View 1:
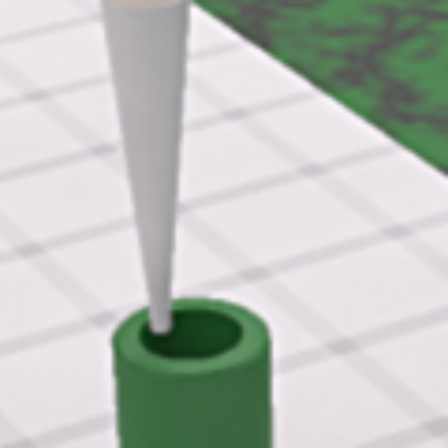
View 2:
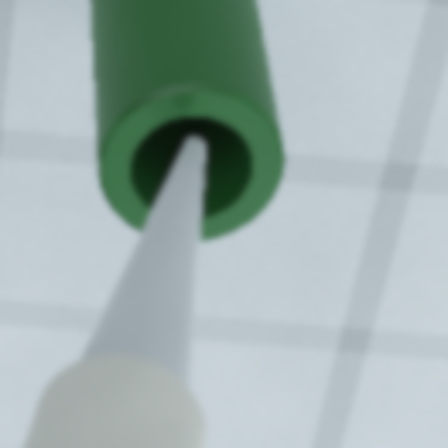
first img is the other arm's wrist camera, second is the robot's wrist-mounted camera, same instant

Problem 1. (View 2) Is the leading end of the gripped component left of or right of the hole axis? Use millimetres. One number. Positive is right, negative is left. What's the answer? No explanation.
+0.4
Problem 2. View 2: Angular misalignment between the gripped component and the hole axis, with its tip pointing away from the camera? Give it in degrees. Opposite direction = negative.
+8
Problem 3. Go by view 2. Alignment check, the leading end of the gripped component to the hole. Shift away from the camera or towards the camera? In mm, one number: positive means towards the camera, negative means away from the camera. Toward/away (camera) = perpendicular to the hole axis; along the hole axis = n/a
-3.0
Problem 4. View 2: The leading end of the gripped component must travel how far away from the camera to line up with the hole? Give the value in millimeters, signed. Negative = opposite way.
+3.0
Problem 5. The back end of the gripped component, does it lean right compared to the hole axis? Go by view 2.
No
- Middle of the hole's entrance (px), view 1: (190, 334)
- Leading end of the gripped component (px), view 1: (160, 327)
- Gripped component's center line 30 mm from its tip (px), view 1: (147, 44)
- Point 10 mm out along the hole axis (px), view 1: (186, 232)
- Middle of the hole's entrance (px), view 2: (191, 169)
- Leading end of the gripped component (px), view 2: (194, 147)
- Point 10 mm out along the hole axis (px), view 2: (200, 246)
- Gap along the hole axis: 1.8 mm
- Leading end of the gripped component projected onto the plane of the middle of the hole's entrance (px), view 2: (193, 133)
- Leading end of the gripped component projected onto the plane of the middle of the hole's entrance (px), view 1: (161, 345)
